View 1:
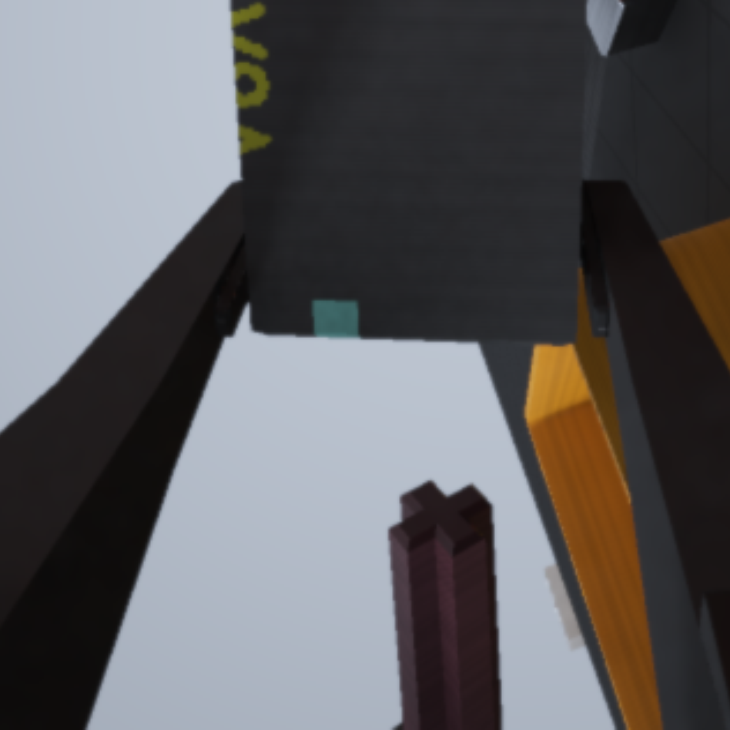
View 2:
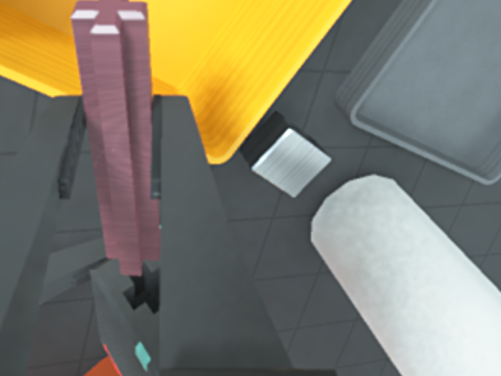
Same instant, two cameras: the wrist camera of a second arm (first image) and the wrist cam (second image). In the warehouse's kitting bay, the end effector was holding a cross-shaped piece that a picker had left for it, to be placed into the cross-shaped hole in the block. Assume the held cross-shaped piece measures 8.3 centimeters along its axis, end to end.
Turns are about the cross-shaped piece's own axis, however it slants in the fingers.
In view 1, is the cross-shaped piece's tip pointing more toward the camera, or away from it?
Toward
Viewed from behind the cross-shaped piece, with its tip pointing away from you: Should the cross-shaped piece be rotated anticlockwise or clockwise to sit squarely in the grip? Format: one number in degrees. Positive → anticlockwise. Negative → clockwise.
4
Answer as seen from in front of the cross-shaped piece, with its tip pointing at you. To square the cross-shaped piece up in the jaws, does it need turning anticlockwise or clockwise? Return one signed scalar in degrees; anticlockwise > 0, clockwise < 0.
-4
